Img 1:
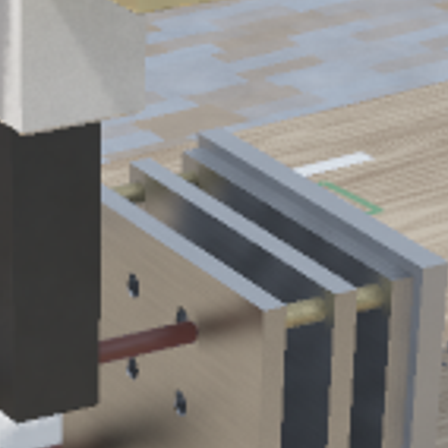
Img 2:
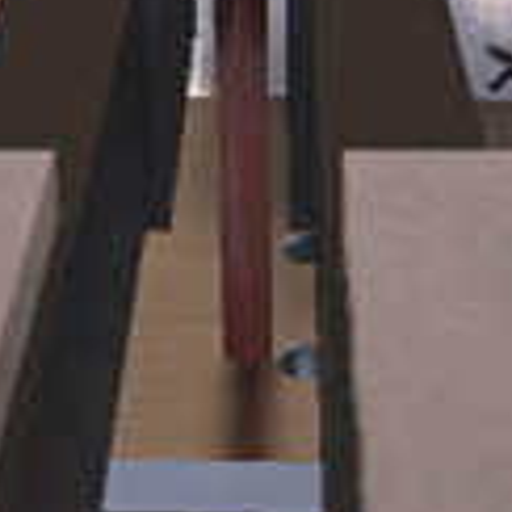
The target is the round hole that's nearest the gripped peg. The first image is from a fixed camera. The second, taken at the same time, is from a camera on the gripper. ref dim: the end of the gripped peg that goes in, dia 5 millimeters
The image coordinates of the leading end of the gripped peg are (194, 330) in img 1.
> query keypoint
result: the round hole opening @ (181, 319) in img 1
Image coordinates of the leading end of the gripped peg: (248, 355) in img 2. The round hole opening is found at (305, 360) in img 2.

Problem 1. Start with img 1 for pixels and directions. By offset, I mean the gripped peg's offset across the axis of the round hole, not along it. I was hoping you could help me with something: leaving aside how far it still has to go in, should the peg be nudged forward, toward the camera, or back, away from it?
back
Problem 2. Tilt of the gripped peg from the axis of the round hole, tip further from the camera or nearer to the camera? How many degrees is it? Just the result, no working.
further, 0.4°
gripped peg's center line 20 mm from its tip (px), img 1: (113, 349)
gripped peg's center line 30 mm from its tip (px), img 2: (241, 71)
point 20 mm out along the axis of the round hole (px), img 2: (304, 174)
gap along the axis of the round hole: 0.2 mm
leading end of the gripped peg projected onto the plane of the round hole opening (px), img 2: (248, 357)
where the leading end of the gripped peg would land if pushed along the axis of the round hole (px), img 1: (195, 330)
